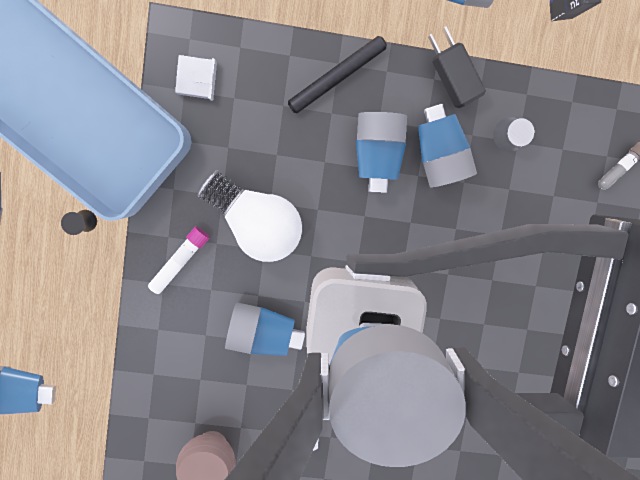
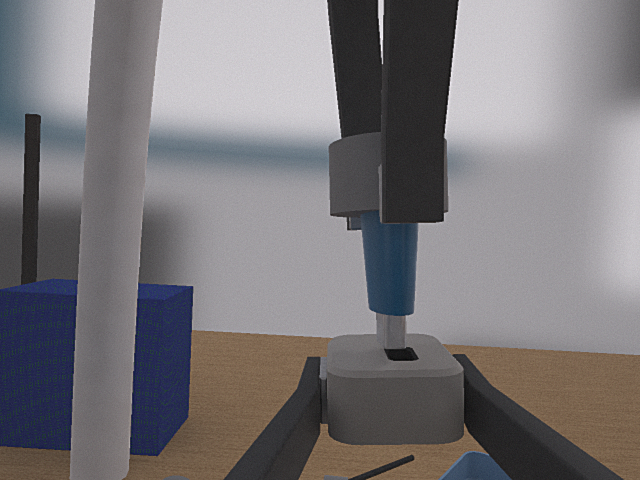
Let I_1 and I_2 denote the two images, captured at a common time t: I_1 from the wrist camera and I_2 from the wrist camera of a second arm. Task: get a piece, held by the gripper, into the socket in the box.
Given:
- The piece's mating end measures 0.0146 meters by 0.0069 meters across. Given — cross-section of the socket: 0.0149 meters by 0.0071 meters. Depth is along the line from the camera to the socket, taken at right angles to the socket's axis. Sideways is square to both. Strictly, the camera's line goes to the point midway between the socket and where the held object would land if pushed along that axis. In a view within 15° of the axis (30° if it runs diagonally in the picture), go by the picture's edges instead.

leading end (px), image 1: (376, 331)
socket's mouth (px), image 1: (380, 323)
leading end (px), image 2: (391, 344)
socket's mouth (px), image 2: (400, 353)
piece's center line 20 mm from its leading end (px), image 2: (389, 277)
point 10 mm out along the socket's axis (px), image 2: (400, 319)
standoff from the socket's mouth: 2.4 mm
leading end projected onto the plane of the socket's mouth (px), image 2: (391, 352)
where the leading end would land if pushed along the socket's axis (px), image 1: (376, 329)
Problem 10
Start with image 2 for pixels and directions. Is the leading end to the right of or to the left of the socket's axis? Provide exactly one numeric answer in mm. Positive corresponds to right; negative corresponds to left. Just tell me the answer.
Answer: -2.8
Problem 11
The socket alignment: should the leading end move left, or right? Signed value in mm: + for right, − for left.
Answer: 2.8
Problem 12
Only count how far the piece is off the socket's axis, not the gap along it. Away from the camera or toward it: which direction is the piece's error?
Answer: Away from the camera.
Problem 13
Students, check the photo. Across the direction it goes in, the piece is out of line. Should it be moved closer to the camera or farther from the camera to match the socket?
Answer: Closer
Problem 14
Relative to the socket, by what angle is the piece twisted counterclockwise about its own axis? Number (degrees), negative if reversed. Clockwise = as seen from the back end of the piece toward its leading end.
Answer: 5.0
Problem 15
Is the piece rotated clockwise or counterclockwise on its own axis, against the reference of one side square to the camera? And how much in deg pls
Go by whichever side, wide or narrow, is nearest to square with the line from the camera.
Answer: 11.4° counterclockwise
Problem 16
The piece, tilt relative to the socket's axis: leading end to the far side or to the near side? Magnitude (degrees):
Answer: 2.9° to the near side
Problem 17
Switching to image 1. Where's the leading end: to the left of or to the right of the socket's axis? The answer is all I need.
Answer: left
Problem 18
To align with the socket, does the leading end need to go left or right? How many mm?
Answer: 2.3 mm right
